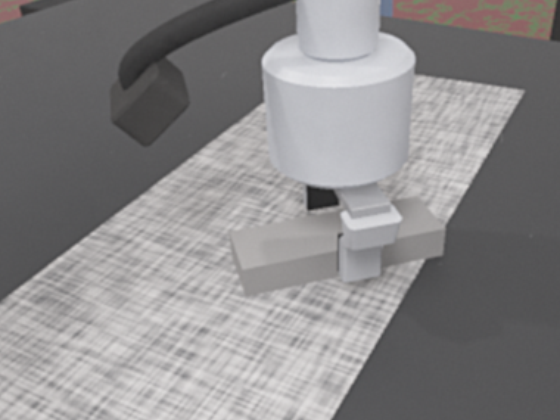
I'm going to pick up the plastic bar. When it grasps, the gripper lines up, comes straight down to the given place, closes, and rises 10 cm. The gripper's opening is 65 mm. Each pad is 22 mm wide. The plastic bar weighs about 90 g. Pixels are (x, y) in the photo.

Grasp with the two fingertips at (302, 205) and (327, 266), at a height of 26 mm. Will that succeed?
No
